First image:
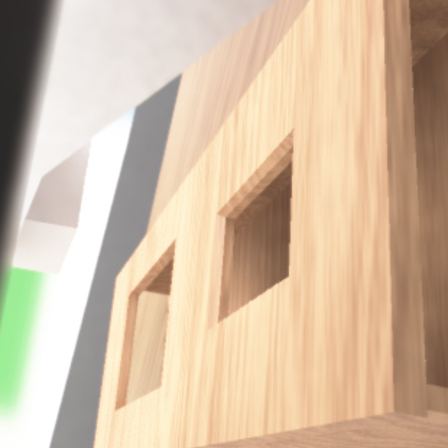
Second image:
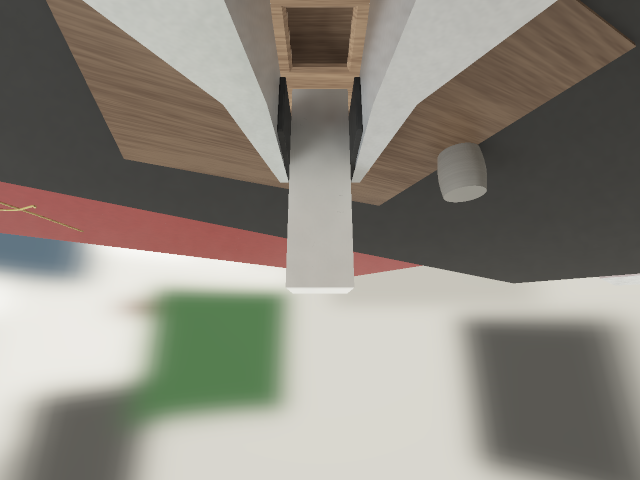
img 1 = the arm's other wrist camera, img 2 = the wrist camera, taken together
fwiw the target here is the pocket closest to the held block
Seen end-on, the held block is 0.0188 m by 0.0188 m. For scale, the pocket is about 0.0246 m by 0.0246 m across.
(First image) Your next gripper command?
It's lined up and straight, so guide it straight in.
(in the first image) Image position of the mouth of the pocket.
(246, 239)
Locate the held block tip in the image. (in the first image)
(74, 209)
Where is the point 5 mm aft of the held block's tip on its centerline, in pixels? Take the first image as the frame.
(48, 205)
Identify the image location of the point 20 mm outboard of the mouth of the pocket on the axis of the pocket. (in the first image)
(138, 220)
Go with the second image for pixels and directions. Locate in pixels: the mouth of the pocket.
(319, 43)
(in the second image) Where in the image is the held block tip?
(320, 108)
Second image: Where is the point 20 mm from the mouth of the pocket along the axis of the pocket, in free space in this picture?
(319, 82)
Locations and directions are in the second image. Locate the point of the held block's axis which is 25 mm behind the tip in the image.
(320, 168)
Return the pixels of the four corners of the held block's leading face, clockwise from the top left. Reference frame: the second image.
(292, 88), (347, 88), (343, 125), (296, 125)
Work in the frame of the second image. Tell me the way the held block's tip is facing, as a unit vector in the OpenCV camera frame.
[0.00, -0.96, 0.27]
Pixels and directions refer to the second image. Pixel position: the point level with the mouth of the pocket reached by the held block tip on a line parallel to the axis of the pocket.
(320, 42)
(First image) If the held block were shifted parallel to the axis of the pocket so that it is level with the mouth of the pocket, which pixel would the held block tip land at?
(246, 239)
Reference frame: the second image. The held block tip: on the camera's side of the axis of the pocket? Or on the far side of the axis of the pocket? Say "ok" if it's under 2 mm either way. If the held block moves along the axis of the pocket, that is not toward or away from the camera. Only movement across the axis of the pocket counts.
ok
